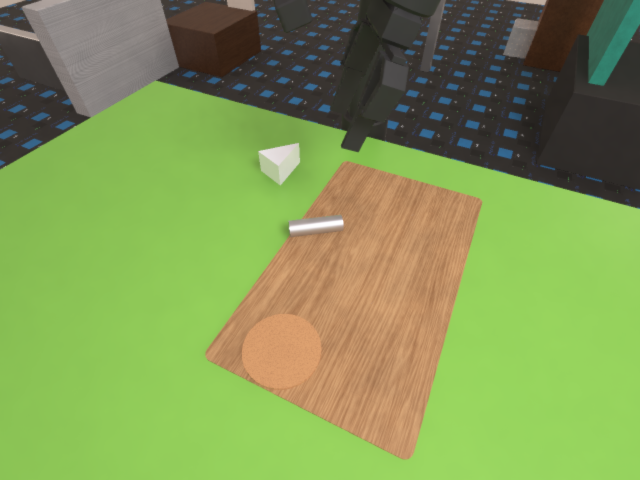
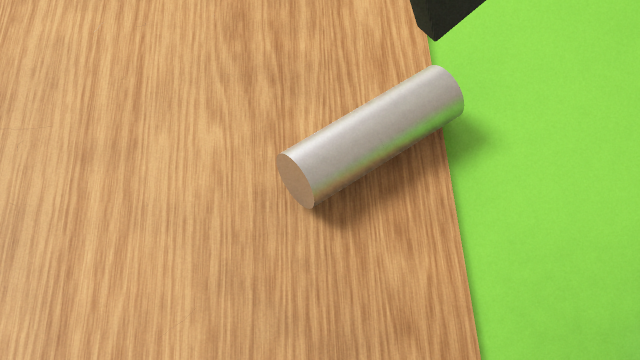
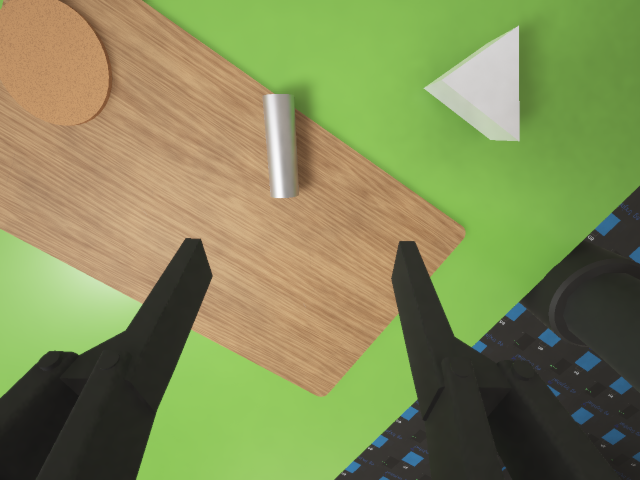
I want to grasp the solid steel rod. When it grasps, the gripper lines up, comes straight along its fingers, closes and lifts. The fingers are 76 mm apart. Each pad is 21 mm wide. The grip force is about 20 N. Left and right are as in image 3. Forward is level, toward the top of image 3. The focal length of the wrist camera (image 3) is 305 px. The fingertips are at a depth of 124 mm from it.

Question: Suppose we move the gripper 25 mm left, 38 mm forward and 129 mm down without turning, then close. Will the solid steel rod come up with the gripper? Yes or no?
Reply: Yes
